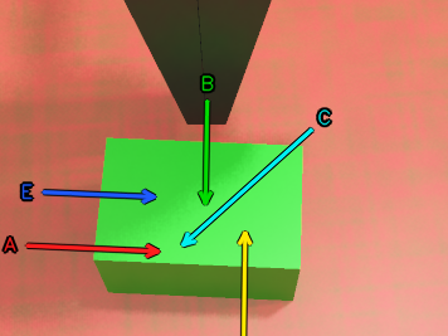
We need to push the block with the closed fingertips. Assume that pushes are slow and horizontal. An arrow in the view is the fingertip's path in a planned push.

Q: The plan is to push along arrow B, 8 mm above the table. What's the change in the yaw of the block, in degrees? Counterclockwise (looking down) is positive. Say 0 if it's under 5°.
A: 0
